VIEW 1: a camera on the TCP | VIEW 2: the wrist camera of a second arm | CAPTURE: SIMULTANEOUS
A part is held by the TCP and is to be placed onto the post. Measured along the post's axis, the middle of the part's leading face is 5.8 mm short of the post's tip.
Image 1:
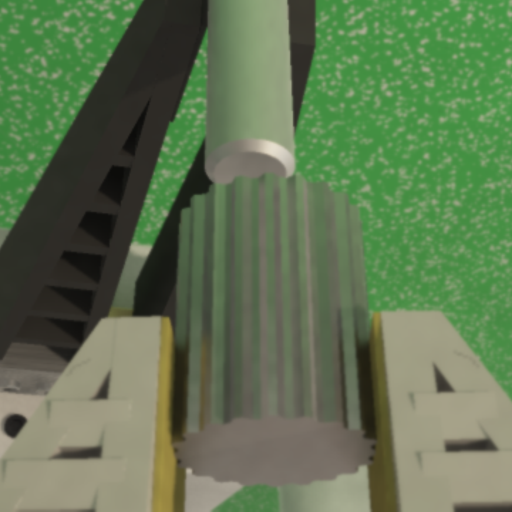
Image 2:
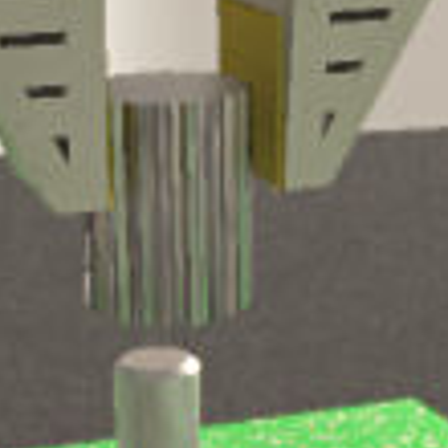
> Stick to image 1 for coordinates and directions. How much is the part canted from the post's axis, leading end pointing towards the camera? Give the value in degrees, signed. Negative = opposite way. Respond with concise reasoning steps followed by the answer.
If it were straight, the part would be seen about 56° from end-on
It's seen about 58° from end-on
Its tail end leans 58 - 56 = 2° away from the camera, so its leading end points towards the camera
=> 2
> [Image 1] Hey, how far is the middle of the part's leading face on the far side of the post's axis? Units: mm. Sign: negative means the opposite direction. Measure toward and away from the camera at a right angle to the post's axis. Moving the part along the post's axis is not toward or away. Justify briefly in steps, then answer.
Image 1: leading end at (270, 224), post at (250, 174)
Image 2: leading end at (170, 299), post at (155, 358)
Let g be the gap along the axis, d the offset away from image 1's camera, and s the offset to the right in image 1
s ≈ 1.8 mm
In image 1 it looks 4.5 mm out along the axis: 0.8 g + 0.6 d - 0.01 s = 4.5
In image 2 it looks 5.7 mm out along the axis: 0.95 g - 0.31 d + 0.08 s = 5.7
Solving: g = 5.8 mm, d = -0.2 mm
=> -0.2
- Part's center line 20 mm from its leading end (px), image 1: (274, 441)
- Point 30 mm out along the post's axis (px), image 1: (254, 493)
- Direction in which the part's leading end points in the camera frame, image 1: [-0.01, -0.82, 0.57]
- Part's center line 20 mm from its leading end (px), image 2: (163, 96)
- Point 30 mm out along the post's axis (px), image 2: (144, 52)
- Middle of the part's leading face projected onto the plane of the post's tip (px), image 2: (171, 355)
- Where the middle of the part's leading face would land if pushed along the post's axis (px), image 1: (268, 172)
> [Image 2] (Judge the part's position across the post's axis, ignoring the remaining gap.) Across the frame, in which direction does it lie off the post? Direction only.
right
